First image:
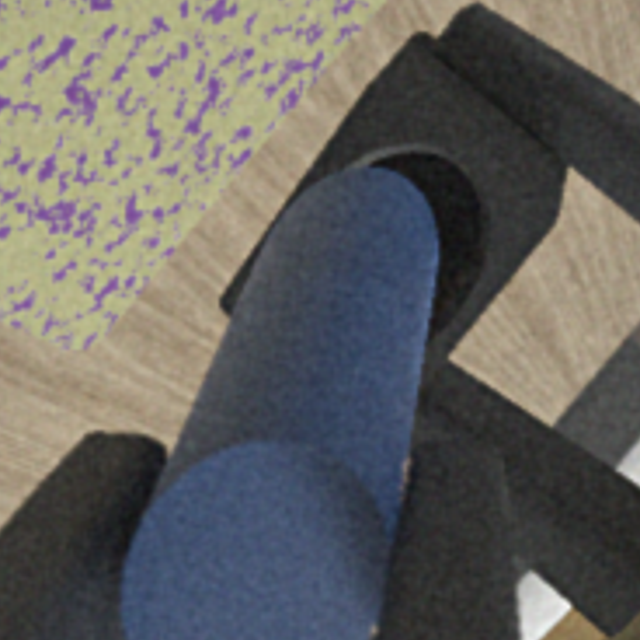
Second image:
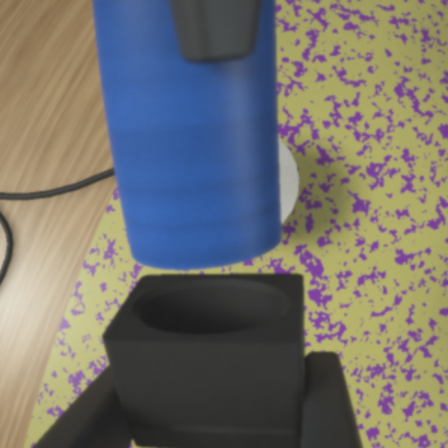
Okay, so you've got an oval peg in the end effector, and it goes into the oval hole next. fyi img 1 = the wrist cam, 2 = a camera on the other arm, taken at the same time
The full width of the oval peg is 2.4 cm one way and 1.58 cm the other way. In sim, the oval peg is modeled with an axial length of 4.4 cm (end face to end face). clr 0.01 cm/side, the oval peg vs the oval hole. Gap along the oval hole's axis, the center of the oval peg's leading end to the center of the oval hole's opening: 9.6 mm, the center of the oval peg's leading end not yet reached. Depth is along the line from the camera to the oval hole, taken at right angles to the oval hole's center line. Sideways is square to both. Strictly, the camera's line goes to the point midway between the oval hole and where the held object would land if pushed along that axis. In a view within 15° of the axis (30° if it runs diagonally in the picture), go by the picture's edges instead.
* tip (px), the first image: (341, 284)
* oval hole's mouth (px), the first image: (382, 260)
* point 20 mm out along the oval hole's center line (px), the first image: (335, 347)
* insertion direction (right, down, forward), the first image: [0.11, -0.36, 0.92]
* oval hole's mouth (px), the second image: (208, 303)
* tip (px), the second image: (205, 242)
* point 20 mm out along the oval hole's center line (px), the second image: (196, 182)
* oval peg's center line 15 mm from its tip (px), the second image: (195, 150)
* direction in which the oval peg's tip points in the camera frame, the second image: [0.00, 0.82, 0.58]
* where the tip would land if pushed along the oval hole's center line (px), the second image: (211, 296)
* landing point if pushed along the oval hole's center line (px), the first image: (363, 247)
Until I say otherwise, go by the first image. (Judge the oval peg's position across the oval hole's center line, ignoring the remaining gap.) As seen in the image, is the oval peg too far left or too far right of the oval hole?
Too far left
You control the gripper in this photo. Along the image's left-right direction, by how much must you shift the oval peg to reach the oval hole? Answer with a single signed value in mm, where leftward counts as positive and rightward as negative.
-2.2 mm
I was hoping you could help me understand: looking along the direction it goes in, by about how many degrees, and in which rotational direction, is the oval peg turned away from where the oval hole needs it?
10° counterclockwise
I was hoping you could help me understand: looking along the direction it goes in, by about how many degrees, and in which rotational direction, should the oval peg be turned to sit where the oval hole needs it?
10° clockwise
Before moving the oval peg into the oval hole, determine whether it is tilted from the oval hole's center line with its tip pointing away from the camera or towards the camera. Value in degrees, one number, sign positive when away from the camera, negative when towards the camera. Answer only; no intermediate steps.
-1
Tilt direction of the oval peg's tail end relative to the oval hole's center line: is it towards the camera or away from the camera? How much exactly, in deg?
1° away
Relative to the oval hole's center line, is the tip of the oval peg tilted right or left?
left
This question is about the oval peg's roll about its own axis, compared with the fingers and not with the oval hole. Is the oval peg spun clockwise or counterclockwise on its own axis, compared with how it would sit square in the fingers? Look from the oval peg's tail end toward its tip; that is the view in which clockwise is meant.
clockwise
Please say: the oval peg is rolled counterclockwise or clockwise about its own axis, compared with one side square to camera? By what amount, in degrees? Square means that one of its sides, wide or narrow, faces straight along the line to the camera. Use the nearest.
8° clockwise
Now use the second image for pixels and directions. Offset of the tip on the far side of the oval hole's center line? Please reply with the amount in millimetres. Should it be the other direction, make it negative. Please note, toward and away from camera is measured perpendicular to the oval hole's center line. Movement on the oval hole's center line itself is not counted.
2.2
